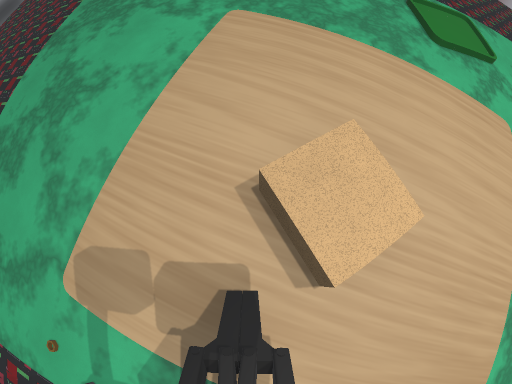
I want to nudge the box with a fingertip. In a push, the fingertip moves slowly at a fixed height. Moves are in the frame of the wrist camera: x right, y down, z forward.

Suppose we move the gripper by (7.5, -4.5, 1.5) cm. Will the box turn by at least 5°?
Yes
